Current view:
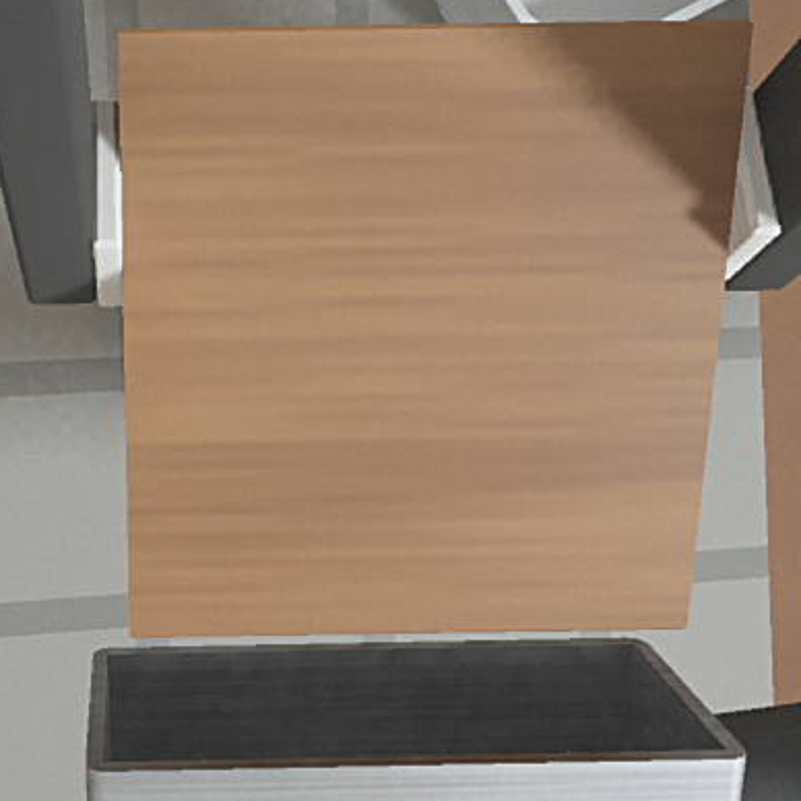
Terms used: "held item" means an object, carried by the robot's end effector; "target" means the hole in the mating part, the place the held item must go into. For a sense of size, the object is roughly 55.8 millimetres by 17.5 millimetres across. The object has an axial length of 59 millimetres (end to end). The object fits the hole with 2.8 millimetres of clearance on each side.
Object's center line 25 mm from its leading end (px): [399, 372]
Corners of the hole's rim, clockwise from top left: [107, 654], [634, 644], [727, 749], [103, 762]
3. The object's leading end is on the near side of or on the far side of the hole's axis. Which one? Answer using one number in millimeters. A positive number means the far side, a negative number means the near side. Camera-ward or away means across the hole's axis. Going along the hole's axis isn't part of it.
2.2
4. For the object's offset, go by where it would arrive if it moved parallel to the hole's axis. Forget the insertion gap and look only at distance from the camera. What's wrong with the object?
Too far from the camera.
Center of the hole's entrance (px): [391, 698]
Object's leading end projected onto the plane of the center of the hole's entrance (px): [387, 688]
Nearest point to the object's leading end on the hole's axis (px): [394, 608]
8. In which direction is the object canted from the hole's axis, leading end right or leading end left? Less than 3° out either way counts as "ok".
ok
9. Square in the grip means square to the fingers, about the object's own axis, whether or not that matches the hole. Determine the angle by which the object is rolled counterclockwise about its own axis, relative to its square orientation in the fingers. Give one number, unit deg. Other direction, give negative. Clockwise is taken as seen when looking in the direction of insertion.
0
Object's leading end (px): [390, 599]
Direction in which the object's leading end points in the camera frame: [0.01, 0.97, 0.26]
